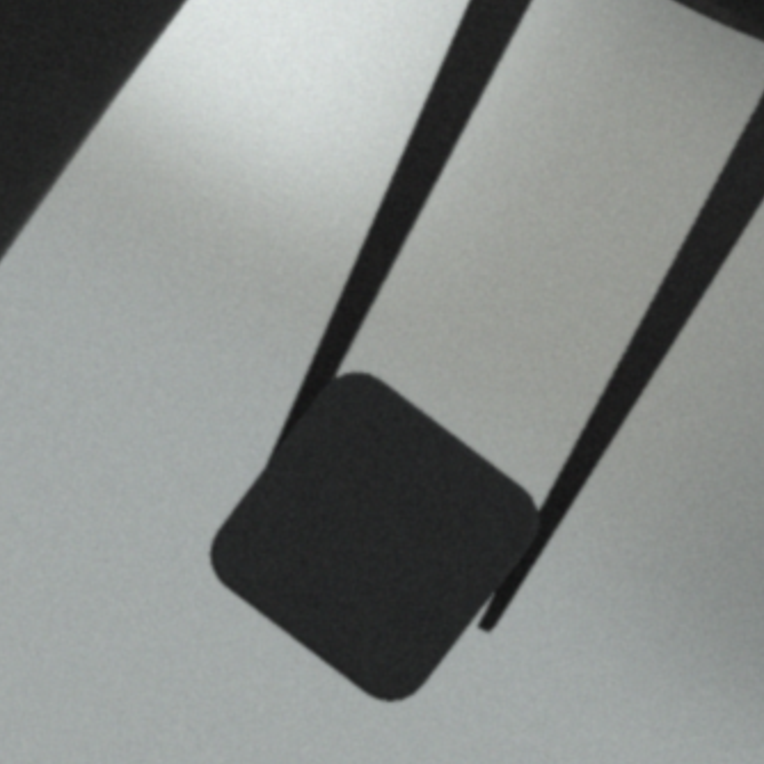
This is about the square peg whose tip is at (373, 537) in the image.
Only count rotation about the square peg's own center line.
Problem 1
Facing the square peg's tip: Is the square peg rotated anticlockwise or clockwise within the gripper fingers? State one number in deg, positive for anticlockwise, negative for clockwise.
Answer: -9

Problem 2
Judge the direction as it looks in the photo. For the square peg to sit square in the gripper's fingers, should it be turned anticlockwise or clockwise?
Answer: Anticlockwise
